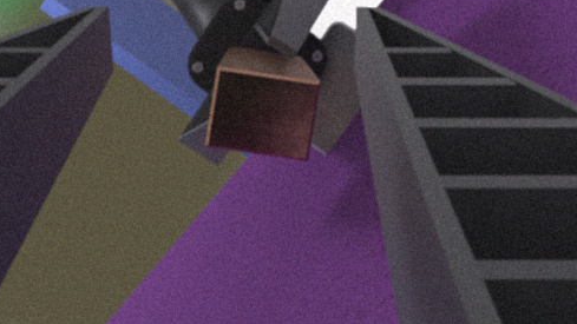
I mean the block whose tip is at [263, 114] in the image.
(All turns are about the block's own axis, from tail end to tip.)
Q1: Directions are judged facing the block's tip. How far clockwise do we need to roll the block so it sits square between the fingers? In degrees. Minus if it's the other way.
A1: +25
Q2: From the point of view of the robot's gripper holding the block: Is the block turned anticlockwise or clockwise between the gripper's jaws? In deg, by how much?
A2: 25° clockwise
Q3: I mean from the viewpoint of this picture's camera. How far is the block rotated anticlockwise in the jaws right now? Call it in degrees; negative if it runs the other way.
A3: +25
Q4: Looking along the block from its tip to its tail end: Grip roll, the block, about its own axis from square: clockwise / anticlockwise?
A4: anticlockwise
